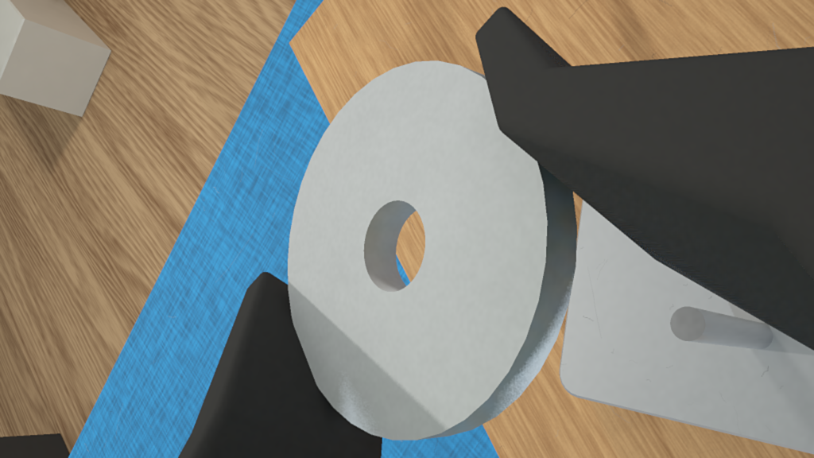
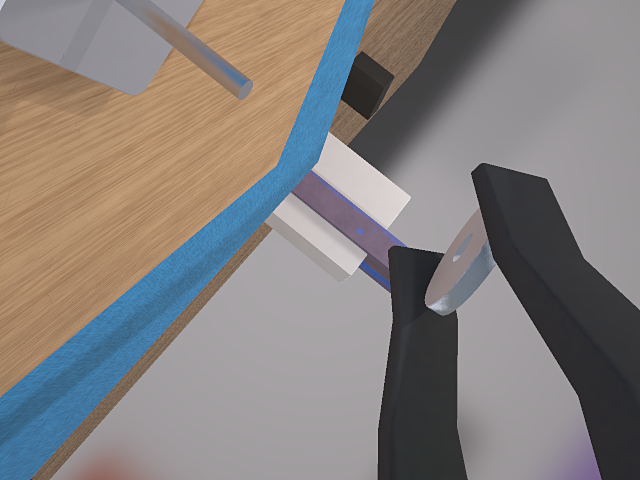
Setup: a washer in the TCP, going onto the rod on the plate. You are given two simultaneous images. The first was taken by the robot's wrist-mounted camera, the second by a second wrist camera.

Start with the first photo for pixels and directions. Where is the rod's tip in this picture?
[687, 323]

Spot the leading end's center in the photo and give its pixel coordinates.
[425, 250]

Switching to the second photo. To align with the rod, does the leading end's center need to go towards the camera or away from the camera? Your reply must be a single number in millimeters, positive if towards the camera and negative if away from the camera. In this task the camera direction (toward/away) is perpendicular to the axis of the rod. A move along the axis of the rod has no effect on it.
3.6

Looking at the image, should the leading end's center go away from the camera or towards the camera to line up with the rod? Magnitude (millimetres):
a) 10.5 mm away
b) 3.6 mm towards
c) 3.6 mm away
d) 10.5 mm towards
b

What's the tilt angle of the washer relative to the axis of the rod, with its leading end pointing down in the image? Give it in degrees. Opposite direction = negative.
7

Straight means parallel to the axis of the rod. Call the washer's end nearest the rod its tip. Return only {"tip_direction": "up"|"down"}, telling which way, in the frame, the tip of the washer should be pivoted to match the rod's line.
{"tip_direction": "up"}

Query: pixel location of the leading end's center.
[462, 247]

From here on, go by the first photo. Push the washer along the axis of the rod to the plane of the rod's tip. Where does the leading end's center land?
[671, 304]

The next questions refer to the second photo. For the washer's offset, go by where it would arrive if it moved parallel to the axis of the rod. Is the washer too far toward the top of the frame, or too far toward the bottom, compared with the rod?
Too far toward the top

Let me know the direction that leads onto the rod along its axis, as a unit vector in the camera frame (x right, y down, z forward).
[-0.78, -0.63, 0.04]

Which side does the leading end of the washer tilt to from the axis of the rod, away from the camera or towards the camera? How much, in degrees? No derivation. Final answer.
away, 3°

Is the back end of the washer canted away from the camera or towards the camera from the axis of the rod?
towards

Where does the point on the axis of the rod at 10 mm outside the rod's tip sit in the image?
[269, 109]

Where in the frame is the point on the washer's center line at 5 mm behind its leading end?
[476, 255]

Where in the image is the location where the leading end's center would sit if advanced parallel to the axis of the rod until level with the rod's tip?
[256, 83]

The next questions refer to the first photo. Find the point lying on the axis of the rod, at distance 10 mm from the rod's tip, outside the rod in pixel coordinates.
[670, 320]

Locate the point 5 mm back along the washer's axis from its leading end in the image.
[395, 246]

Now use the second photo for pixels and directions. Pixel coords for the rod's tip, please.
[245, 90]
